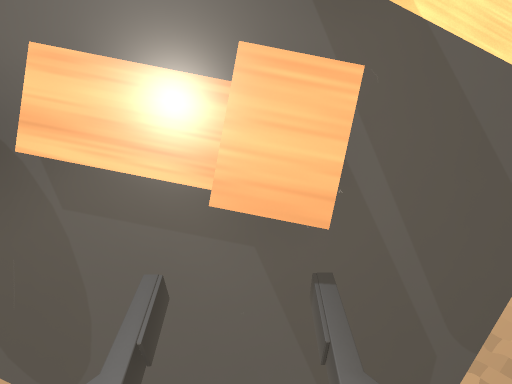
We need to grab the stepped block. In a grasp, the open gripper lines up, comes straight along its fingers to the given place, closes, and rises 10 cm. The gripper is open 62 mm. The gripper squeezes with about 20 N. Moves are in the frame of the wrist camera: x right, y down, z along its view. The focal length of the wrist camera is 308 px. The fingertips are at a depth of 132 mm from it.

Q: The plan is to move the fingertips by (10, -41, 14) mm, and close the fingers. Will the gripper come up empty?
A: No.
